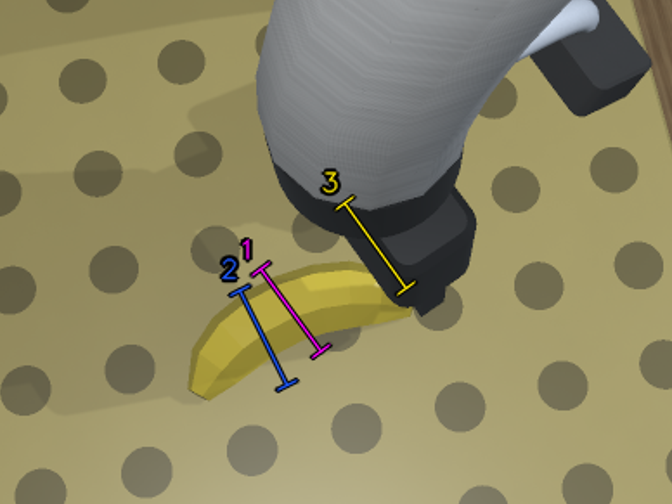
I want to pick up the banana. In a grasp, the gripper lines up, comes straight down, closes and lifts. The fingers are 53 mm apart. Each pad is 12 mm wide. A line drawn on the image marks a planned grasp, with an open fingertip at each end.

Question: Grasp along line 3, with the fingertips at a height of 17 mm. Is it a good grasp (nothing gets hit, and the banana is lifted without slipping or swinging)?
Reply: No.
